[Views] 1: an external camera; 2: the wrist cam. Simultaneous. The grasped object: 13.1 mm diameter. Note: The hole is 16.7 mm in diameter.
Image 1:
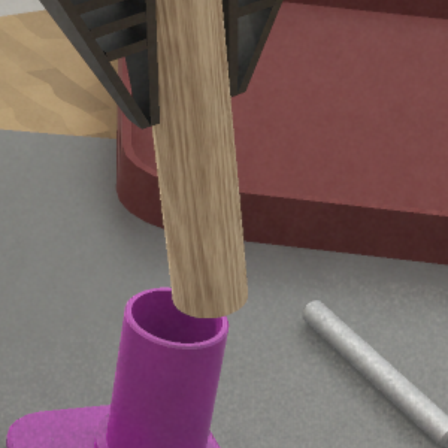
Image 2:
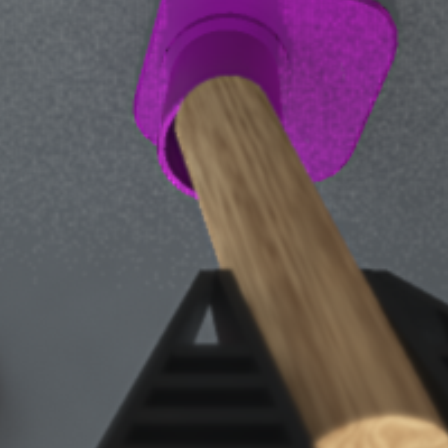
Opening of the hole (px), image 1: x=176, y=315
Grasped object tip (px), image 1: x=210, y=295
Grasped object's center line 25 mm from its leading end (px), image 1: x=197, y=172
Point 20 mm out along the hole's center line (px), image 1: x=192, y=221
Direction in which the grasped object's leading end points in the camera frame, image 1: [0.16, 0.89, 0.43]
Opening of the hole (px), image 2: x=219, y=146
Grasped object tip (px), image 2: x=222, y=119
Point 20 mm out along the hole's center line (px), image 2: x=216, y=205
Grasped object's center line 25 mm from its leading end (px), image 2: x=264, y=216
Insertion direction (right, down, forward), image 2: [0.22, -0.51, 0.83]
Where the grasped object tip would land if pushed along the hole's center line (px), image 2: x=224, y=96
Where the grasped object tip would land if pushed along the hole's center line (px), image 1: x=202, y=340
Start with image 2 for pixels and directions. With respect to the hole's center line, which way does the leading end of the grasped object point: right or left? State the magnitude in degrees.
12 deg left
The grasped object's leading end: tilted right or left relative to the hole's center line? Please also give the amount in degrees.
12 deg left
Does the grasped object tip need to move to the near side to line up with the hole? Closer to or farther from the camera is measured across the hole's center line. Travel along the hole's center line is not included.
No
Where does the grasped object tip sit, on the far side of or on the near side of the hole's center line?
Near side
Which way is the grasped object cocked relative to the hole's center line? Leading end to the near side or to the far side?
Near side
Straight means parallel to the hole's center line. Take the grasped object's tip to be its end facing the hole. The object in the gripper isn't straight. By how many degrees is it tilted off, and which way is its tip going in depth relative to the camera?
6°, tip toward the camera
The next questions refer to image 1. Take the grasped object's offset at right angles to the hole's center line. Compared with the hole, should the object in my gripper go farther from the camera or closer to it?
It should go farther from the camera.
